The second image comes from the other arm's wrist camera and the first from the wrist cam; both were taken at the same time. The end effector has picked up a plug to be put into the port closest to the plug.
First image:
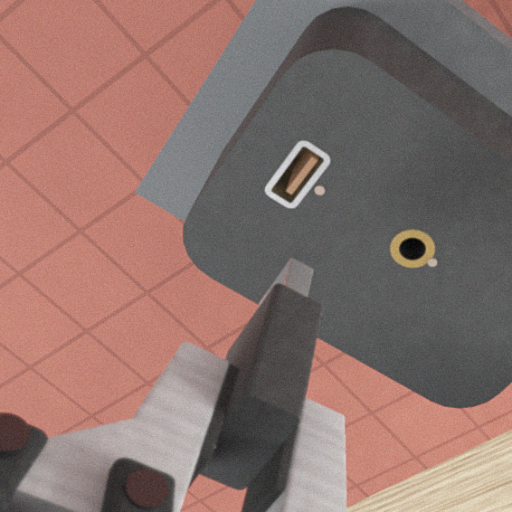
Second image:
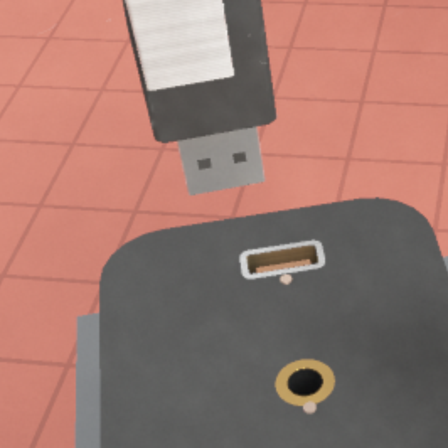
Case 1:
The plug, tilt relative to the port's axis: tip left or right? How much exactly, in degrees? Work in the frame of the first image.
0°

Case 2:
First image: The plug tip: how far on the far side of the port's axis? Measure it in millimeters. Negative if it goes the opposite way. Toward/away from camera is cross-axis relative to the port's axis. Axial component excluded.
8.7

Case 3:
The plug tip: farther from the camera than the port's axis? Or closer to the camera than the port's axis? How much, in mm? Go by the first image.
8.7 mm farther

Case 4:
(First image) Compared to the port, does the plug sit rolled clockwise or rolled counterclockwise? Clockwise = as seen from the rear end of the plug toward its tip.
Counterclockwise

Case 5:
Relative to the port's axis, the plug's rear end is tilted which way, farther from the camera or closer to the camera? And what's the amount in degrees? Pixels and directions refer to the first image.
0°

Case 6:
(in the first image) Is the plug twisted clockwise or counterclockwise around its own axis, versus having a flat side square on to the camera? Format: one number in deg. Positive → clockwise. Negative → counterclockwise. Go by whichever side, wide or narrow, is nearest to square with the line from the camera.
17
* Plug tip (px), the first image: x=286, y=286
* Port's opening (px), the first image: x=297, y=175
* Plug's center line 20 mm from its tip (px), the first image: x=265, y=361
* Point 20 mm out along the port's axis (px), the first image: x=280, y=226
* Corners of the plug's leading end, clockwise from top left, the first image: x=291, y=256, x=314, y=268, x=281, y=314, x=258, y=303
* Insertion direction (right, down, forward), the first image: [-0.01, -0.52, 0.85]
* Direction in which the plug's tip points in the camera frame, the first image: [-0.01, -0.52, 0.85]
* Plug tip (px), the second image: x=225, y=180
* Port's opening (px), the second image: x=282, y=259
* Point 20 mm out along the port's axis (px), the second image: x=269, y=171
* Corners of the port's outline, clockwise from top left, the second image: x=245, y=255, x=315, y=244, x=319, y=263, x=248, y=274
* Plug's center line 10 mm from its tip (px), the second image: x=215, y=128
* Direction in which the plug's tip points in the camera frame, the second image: [0.05, 0.68, 0.73]
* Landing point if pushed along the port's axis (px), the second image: x=246, y=290
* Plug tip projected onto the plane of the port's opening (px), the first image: x=304, y=216

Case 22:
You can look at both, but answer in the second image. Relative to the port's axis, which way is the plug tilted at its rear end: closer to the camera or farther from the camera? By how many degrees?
0°
